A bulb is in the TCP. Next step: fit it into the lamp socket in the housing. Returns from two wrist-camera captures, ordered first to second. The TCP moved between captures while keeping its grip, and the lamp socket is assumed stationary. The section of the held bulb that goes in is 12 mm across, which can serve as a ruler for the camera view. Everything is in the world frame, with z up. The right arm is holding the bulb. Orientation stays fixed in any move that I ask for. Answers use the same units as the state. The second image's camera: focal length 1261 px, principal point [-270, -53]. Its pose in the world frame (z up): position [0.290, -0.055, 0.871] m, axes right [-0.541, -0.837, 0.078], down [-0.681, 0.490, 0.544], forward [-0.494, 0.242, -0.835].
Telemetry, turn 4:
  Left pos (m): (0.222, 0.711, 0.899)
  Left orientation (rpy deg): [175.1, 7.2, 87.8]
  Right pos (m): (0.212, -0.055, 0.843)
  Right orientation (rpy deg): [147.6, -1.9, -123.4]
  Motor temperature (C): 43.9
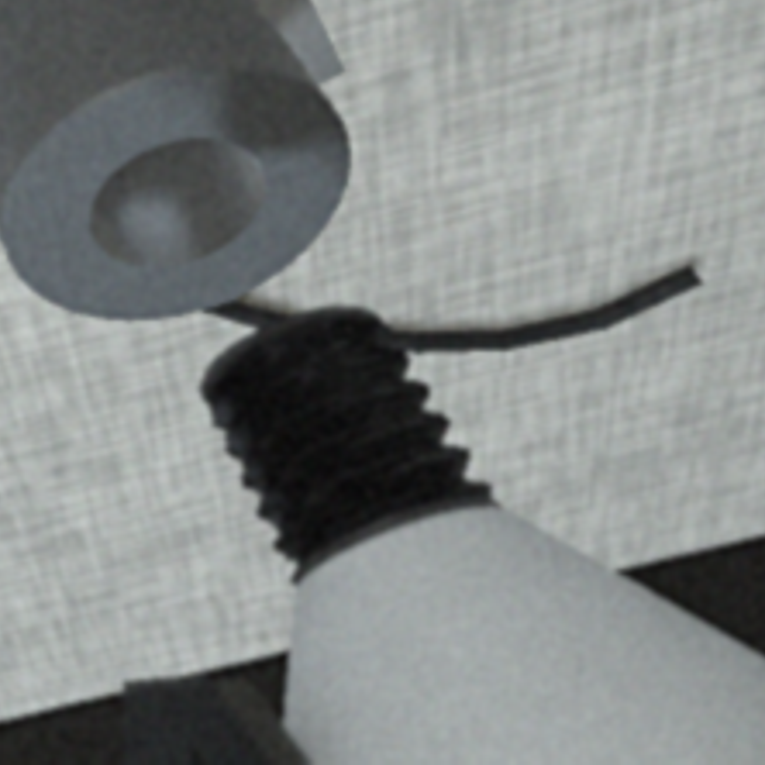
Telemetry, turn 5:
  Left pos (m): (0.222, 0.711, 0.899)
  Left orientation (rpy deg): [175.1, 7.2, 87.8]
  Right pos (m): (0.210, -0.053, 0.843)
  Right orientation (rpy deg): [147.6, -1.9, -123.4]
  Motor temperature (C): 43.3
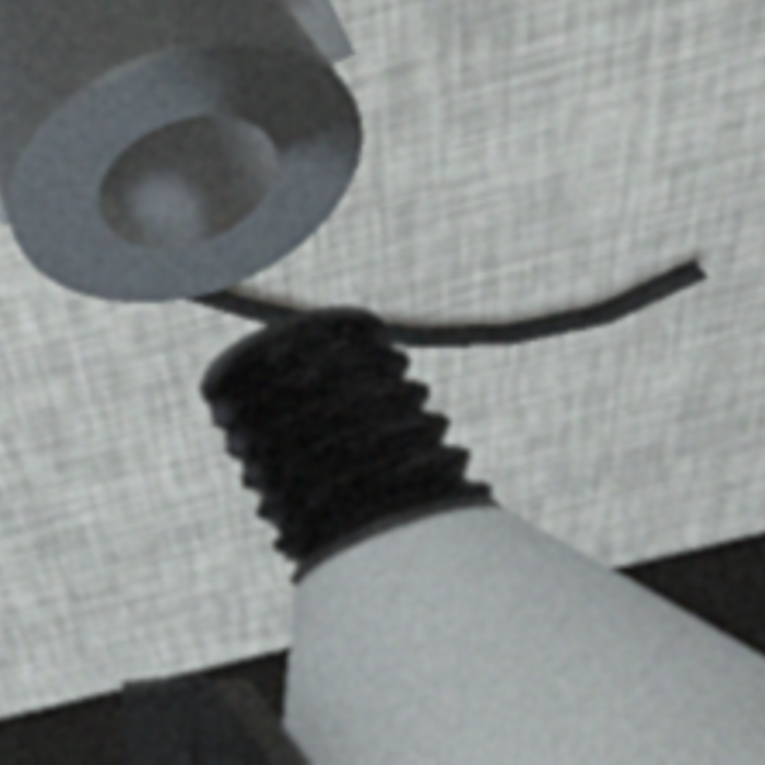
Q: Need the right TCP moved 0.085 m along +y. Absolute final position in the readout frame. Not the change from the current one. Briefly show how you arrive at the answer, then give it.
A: Now at (0.210, -0.053, 0.843)
Move by (0.000, 0.085, 0.000)
x: 0.210 + 0.000 = 0.210
y: -0.053 + 0.085 = 0.032
z: 0.843 + 0.000 = 0.843
Answer: (0.210, 0.032, 0.843)
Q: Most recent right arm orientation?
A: [147.6, -1.9, -123.4]
